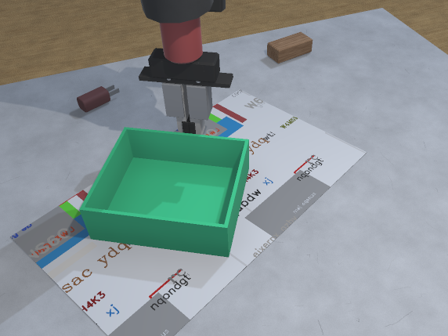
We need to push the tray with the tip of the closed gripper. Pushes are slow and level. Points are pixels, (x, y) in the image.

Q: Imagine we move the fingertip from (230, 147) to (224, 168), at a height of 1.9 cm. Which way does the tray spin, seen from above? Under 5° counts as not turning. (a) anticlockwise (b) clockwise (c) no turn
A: b
